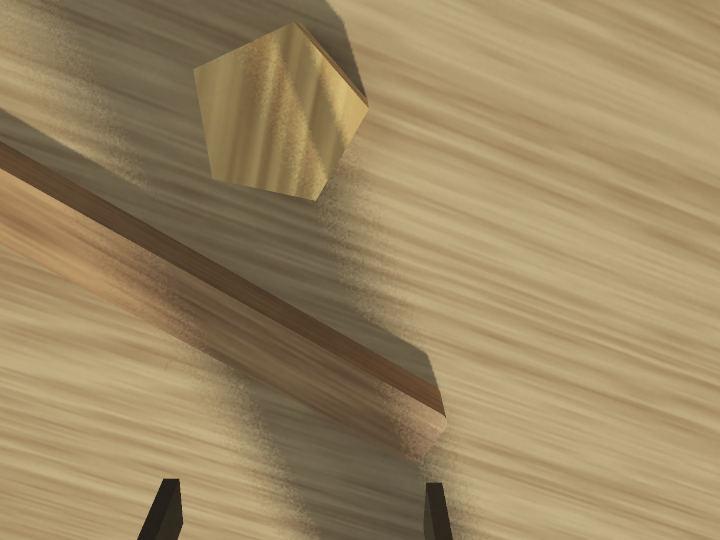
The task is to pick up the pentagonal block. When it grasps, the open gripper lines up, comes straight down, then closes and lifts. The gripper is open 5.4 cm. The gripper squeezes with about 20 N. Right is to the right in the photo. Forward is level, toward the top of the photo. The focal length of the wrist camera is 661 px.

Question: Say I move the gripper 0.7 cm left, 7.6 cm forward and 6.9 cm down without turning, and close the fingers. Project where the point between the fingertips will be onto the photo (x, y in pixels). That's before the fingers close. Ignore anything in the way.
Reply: (289, 118)

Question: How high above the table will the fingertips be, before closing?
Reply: 1.9 cm

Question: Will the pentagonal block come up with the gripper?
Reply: Yes.
